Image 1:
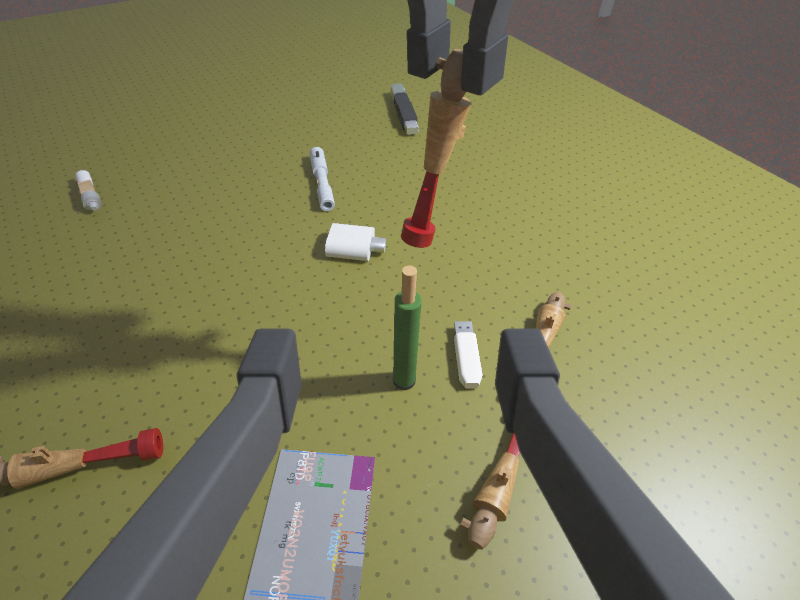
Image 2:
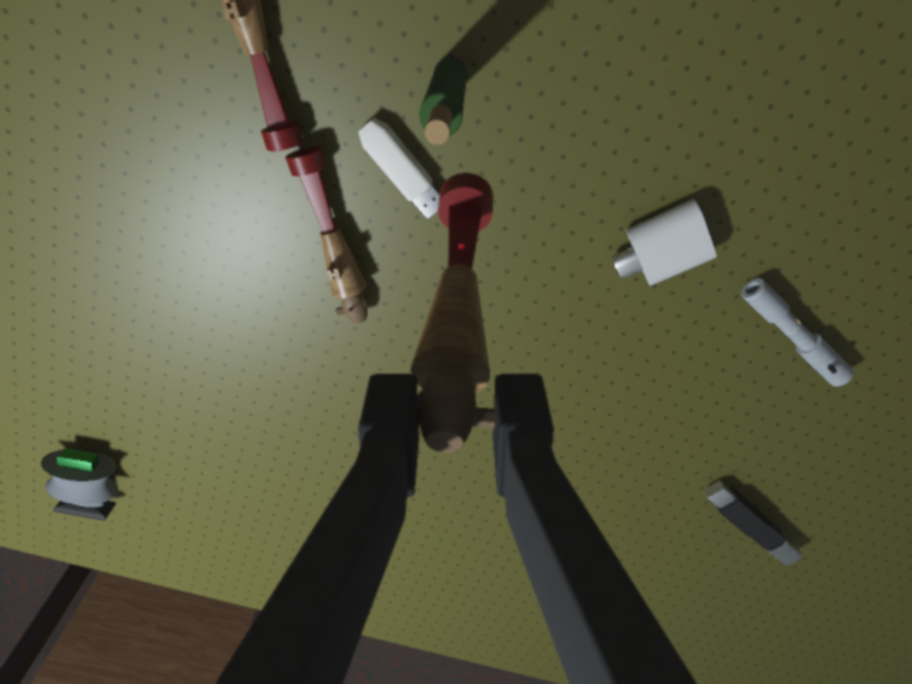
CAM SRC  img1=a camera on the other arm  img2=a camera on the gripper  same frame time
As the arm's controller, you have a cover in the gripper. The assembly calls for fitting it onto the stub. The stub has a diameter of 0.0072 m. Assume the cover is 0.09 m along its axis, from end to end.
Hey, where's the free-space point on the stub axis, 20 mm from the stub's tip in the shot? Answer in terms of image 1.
(411, 239)
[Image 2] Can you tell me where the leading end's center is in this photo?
(466, 195)
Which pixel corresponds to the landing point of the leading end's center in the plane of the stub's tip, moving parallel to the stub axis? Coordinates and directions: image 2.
(466, 192)
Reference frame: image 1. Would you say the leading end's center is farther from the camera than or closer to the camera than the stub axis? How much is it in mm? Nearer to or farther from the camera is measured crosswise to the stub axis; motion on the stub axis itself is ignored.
farther, 20 mm
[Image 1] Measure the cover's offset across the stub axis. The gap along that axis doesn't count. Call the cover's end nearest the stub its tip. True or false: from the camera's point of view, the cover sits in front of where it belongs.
False
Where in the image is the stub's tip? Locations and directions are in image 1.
(409, 270)
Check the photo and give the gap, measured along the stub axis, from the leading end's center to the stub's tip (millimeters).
3 mm
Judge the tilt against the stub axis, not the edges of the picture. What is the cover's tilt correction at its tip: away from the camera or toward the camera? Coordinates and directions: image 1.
The tip needs 10.8° away from the camera.
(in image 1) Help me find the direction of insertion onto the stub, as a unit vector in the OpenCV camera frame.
[-0.02, 0.67, 0.74]
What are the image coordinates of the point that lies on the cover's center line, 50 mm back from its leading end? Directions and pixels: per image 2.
(456, 308)
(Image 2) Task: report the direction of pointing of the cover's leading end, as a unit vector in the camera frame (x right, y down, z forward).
[0.06, -0.73, 0.68]
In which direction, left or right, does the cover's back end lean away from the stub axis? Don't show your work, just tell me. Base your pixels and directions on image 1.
right
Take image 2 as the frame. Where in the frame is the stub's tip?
(437, 132)
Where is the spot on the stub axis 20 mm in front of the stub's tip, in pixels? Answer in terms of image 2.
(432, 151)
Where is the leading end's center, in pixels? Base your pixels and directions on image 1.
(416, 239)
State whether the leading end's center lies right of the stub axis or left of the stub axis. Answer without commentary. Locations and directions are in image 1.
right
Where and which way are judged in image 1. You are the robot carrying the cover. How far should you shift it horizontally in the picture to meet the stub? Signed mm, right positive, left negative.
-3 mm
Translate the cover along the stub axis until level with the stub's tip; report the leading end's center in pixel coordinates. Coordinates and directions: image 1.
(416, 243)
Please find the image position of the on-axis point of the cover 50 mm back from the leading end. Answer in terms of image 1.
(439, 146)
